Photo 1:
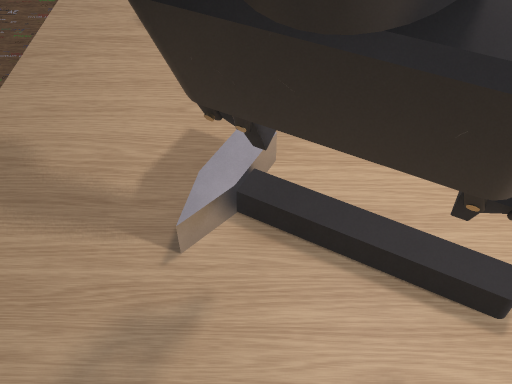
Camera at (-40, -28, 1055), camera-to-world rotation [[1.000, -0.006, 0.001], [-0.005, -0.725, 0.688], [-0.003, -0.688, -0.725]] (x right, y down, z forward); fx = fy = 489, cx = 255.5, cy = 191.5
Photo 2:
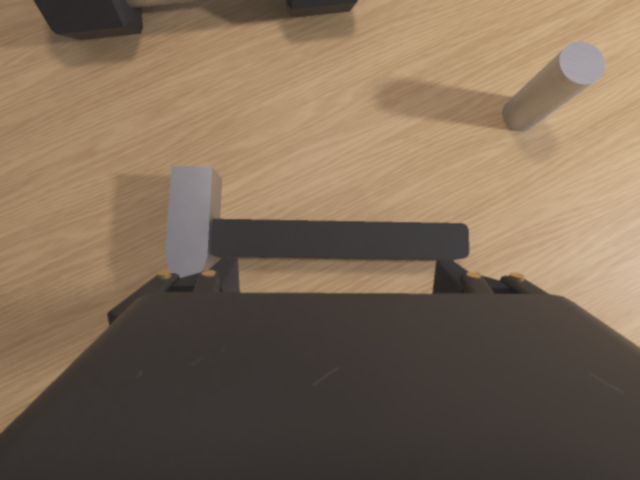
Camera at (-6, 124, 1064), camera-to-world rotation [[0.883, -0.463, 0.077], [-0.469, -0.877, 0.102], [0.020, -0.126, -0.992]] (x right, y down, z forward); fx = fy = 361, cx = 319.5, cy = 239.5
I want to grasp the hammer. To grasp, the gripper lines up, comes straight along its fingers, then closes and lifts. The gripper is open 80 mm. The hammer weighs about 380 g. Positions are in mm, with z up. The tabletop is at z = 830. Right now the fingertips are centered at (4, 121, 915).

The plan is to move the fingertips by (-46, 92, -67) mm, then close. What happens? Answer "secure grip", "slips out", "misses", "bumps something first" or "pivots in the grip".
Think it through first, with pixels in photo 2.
Open fingertips: (126, 181) and (258, 183)
Their height above the table: 18 mm
Way in: clear.
The fingers overlap it by 11 mm from their tips.
Width at the pads: 23 mm
Once gripped, the pads press on it head-on.
Weight: about 380 g
Center of mass: (209, 233)
The pads can hold that.
Answer: secure grip

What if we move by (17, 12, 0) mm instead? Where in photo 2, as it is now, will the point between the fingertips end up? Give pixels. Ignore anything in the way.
(359, 235)

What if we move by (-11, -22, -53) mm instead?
(332, 325)

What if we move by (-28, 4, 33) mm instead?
(262, 309)

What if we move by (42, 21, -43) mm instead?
(380, 209)

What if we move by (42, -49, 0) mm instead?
(486, 338)

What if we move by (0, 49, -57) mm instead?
(290, 207)

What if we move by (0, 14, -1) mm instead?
(321, 250)
